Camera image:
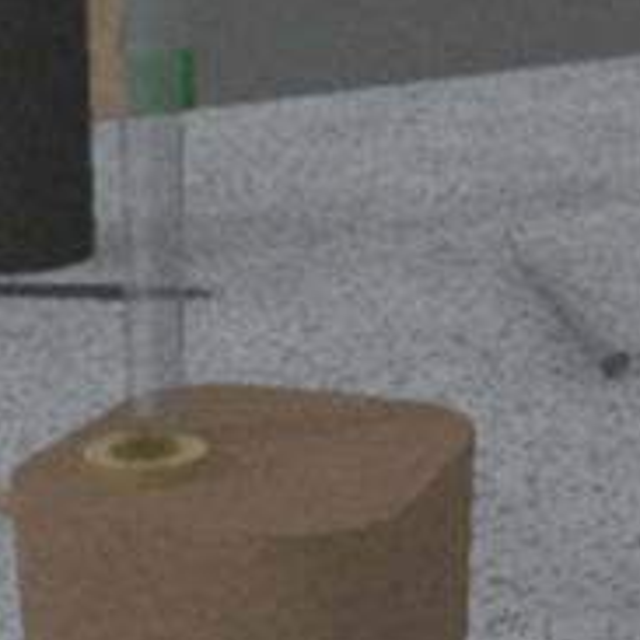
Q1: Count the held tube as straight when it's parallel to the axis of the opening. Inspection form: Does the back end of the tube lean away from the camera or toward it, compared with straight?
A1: The back end leans 13.2° away from the camera.
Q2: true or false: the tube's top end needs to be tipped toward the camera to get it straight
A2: true
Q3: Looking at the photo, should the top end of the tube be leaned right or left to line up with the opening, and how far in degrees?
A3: Left, 1.8°
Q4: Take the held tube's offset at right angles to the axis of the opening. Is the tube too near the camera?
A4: No
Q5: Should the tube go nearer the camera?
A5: Yes
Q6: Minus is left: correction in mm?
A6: -1.5 mm
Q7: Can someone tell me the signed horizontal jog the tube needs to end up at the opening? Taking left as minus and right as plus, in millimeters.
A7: -1.5 mm
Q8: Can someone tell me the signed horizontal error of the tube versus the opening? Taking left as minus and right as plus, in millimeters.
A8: +1.5 mm
